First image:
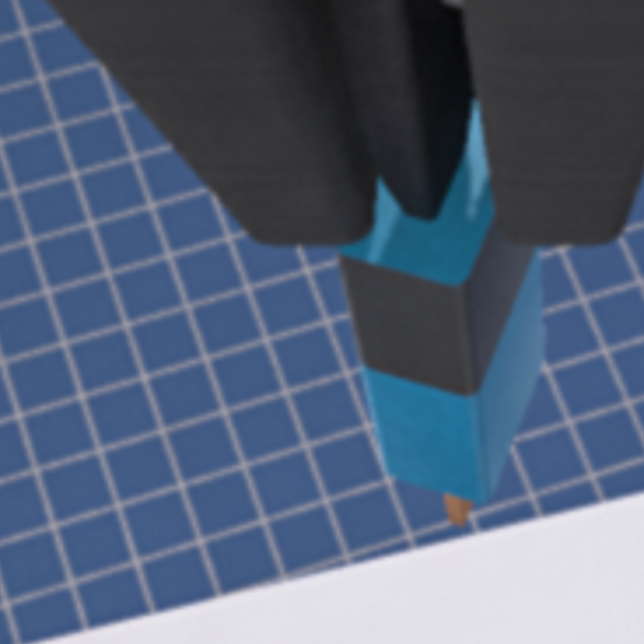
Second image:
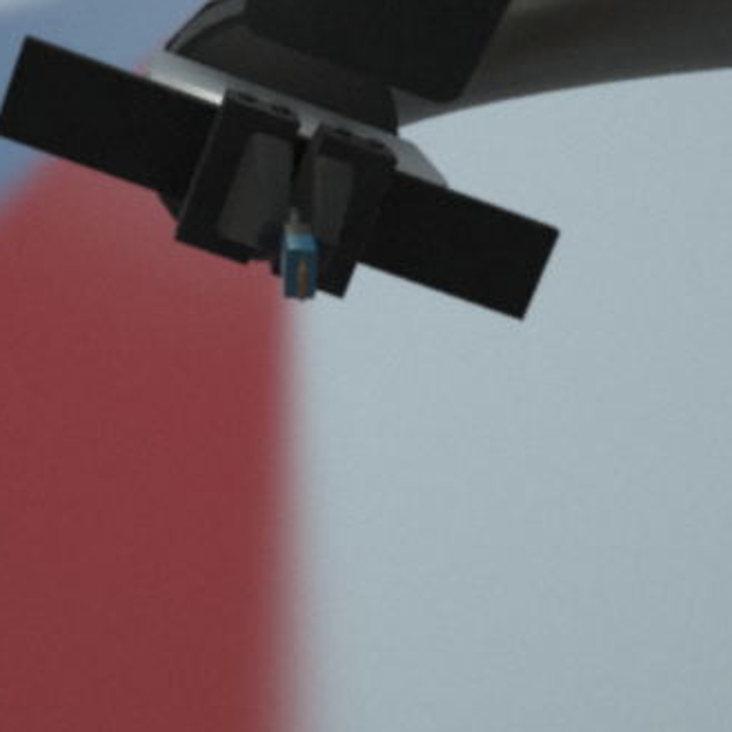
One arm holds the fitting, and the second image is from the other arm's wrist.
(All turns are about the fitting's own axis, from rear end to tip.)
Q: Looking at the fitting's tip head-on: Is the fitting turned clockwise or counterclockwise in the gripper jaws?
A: Counterclockwise
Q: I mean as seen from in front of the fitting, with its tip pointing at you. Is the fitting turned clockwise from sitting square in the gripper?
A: No
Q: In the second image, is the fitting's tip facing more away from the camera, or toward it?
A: Toward
